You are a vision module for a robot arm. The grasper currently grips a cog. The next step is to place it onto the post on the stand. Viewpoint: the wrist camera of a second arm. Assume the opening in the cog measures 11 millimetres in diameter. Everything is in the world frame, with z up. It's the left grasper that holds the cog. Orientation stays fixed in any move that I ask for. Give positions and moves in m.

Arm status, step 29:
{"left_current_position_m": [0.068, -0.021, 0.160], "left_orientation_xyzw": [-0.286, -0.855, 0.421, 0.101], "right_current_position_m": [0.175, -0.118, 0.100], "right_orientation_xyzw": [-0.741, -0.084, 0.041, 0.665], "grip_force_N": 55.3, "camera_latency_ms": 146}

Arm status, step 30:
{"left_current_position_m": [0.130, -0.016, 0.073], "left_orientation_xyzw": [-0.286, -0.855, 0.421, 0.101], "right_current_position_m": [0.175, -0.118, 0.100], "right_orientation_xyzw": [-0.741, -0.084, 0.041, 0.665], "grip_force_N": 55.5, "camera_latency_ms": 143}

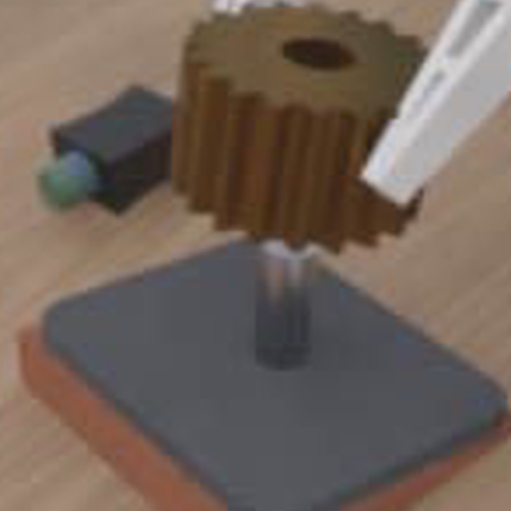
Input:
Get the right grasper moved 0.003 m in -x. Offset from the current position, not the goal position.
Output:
[-0.003, 0.000, 0.000]
